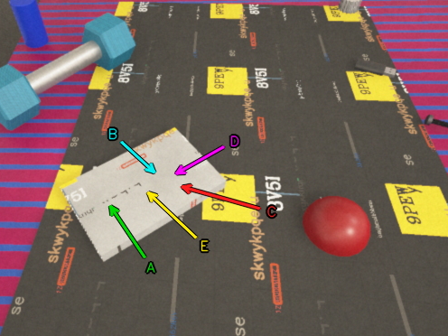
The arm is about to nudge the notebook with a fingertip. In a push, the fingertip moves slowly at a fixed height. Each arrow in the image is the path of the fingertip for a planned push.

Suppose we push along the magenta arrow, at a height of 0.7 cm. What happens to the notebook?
It slides along with almost no turn.
